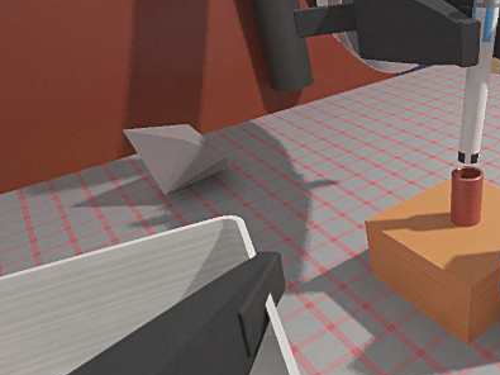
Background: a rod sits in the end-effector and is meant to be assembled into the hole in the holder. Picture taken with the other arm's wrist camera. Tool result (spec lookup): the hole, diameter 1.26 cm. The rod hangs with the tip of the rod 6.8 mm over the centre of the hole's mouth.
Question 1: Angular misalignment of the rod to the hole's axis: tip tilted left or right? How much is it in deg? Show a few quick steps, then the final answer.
Tip at [467, 159]
50 mm back along its center line: [481, 46]
If it were straight, that would be at [472, 47]
The difference has a component of 8.9 px right
At about 2.39 px/mm, that's 8.9 / 2.39 = 3.7 mm
Its top leans asin(3.7 / 50) = 4° that way, so its tip points left
=> Left, 4°
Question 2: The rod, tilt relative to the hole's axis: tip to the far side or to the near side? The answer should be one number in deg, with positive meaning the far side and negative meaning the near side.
-2
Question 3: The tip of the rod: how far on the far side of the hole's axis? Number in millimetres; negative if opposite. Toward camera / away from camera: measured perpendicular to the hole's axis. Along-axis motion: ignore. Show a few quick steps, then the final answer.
Tip at [467, 159], hole at [467, 172]
Gap along the axis ≈ 6.8 mm
Pushed straight in, it lands at [467, 172]
Its miss has a component of 0.3 px to the far side
Scale that way ≈ 0.89 px/mm
Offset = 0.3 / 0.89 = 0.3 mm
=> 0.3
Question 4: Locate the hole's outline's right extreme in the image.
[480, 172]
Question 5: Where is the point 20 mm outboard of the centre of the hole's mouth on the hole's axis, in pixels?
[469, 133]
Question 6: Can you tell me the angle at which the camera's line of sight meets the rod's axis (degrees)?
68°
